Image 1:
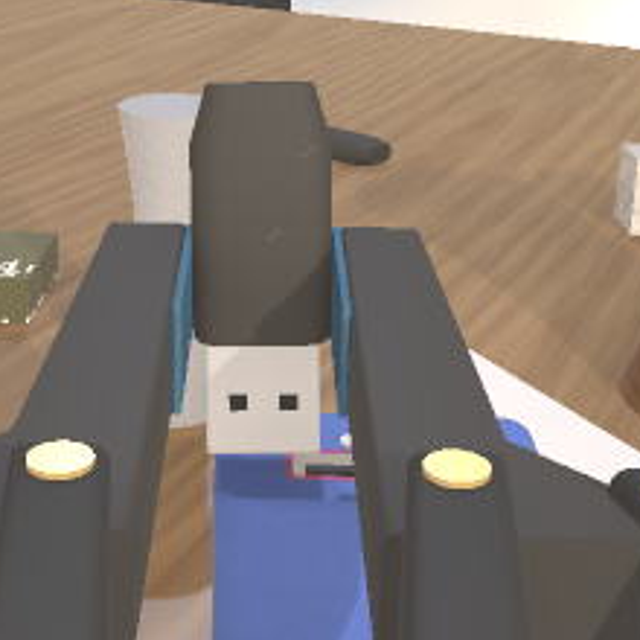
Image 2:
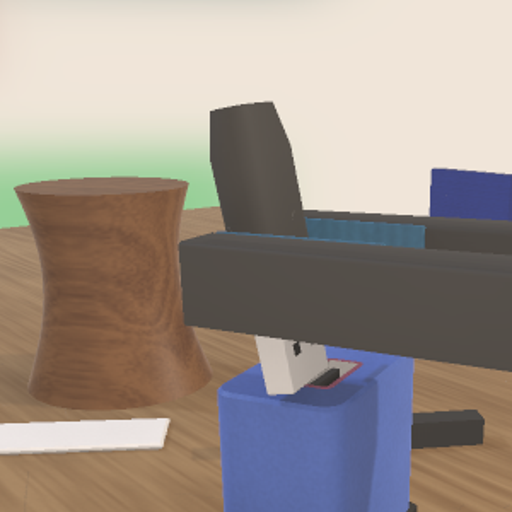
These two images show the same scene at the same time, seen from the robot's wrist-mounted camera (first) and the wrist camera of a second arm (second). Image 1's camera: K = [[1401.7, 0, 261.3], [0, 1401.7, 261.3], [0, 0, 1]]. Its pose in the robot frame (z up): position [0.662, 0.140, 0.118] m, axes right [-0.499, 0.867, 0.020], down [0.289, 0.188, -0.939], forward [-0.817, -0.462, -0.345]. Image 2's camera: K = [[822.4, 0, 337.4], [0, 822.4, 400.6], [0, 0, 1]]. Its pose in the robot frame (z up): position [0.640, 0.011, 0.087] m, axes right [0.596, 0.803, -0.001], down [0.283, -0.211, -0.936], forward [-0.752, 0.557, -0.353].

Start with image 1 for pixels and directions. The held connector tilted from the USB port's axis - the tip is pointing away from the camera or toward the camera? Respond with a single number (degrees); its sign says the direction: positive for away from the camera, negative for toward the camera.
-10
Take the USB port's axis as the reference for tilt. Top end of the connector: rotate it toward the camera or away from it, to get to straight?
Toward
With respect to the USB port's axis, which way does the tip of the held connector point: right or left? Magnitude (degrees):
2° right
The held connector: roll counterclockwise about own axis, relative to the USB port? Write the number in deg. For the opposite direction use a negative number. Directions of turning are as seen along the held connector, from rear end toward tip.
0
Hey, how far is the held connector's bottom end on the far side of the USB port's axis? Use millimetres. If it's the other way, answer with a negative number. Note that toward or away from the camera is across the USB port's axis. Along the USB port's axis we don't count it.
0.1
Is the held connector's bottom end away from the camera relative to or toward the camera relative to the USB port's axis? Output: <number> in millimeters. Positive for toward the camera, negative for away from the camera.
-0.1
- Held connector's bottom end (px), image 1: (264,448)
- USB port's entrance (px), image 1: (351,465)
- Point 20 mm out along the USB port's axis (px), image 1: (359,292)
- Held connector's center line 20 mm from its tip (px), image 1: (261,264)
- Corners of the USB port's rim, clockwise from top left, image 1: (292,453), (407,455), (411,478), (293,475)
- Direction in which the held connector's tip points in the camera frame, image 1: [0.01, 0.99, 0.17]
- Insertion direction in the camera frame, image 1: [-0.02, 0.94, 0.34]
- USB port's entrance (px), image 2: (328,372)
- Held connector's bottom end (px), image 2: (299,380)
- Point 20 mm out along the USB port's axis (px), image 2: (328,246)
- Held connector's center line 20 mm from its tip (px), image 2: (271,246)
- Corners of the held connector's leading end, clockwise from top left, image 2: (266,395), (303,368), (329,367), (294,394)
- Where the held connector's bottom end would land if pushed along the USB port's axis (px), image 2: (299,391)
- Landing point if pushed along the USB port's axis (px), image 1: (263,461)
